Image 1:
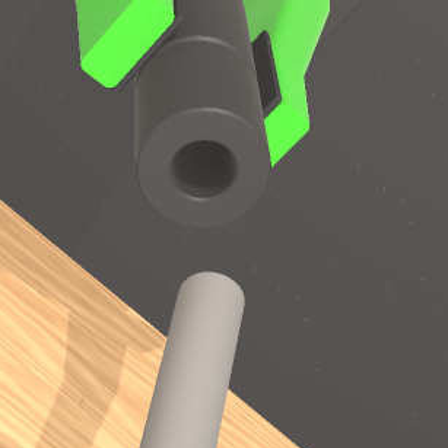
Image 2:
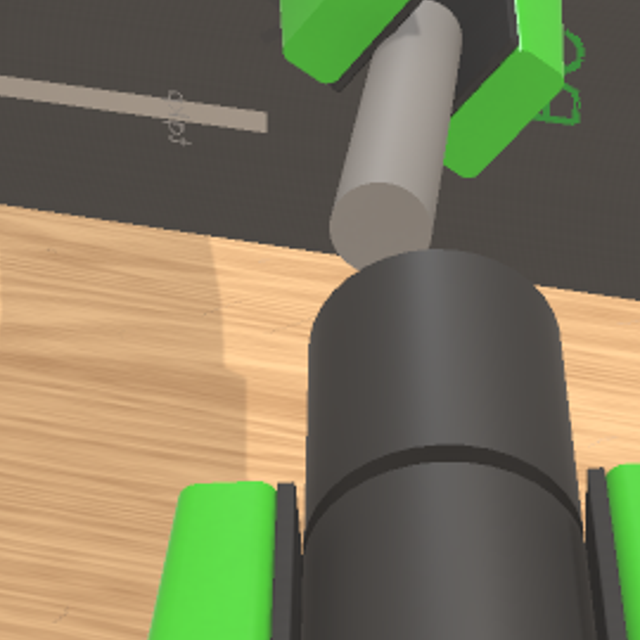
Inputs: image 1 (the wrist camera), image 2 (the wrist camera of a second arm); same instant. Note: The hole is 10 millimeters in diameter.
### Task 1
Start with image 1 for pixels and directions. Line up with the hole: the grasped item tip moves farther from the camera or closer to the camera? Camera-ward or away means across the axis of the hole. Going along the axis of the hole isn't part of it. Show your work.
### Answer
Image 1: tip at [211, 298], hole at [203, 170]
Image 2: tip at [380, 229], hole at [434, 349]
Let g be the gap along the axis, d the offset away from image 1's camera, and s the offset to the right in image 1
s ≈ -0.5 mm
In image 1 it looks 18.0 mm out along the axis: 0.49 g + 0.87 d = 18.0
In image 2 it looks 11.3 mm out along the axis: 0.62 g - 0.54 d + 0.56 s = 11.3
Solving: g = 24.6 mm, d = 6.8 mm
So: closer
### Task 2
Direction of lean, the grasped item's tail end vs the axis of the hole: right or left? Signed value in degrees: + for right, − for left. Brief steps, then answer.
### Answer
Tip at [211, 298]
20 mm back along its center line: [190, 394]
If it were straight, that would be at [219, 385]
The difference has a component of 29.9 px left
At about 7.62 px/mm, that's 29.9 / 7.62 = 3.9 mm
Its tail end leans asin(3.9 / 20) = 11° that way, so its tip points right
So: -11
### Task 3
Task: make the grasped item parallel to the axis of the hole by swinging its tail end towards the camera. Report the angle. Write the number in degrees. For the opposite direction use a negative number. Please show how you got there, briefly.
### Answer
If it were straight, the grasped item would be seen about 35° from end-on
It's seen about 40° from end-on
Its tail end leans 40 - 35 = 5° farther from the camera, so its tip points closer to the camera
So: +5
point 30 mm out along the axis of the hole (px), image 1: [213, 279]
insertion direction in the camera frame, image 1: [-0.02, -0.62, 0.78]
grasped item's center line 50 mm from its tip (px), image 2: [418, 46]
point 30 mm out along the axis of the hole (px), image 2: [425, 149]
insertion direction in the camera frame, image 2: [0.03, 0.63, -0.78]
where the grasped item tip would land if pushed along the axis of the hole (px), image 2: [383, 398]
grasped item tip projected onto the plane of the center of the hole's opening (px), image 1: [203, 209]
